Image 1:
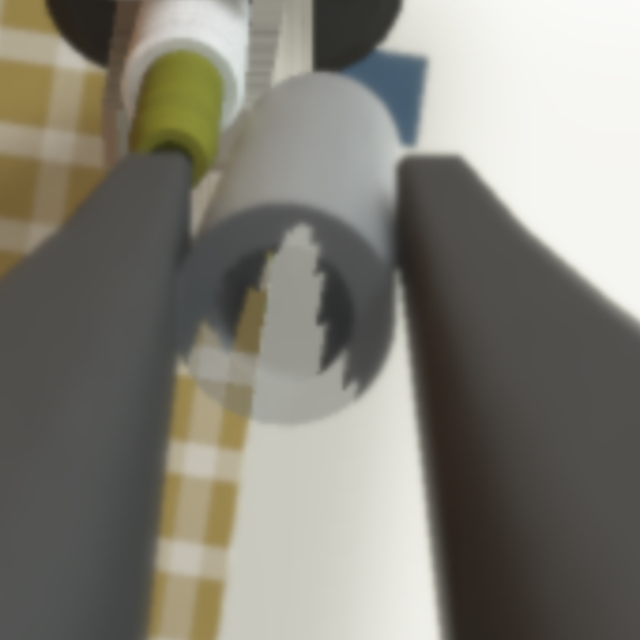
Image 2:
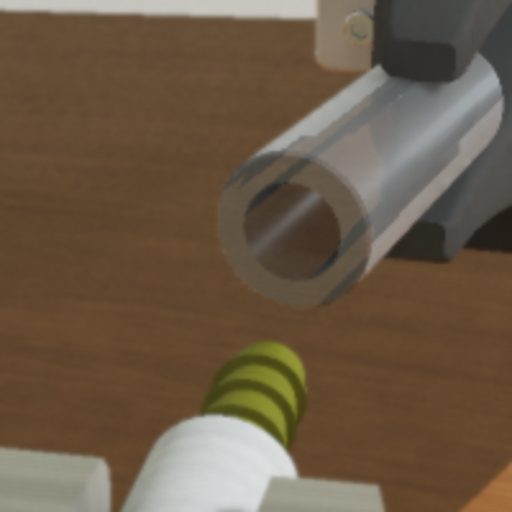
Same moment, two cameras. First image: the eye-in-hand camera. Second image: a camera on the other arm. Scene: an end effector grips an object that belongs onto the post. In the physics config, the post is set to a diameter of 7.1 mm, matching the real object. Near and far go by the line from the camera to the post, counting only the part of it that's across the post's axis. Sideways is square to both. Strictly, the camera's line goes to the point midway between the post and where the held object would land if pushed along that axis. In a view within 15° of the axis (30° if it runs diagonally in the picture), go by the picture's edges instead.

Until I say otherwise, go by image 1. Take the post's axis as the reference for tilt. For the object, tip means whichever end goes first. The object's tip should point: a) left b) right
a
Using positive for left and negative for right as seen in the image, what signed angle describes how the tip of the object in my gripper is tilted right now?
-4°
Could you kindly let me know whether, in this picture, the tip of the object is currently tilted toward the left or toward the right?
The tip is tilted toward the right.
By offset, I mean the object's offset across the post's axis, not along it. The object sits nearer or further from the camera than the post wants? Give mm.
Nearer, 2 mm.
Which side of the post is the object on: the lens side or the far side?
the lens side
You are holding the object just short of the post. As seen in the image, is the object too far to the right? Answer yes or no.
Yes
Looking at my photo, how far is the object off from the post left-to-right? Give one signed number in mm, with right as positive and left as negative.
+11 mm
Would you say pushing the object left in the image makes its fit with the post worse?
No
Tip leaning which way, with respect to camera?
Away from the camera.
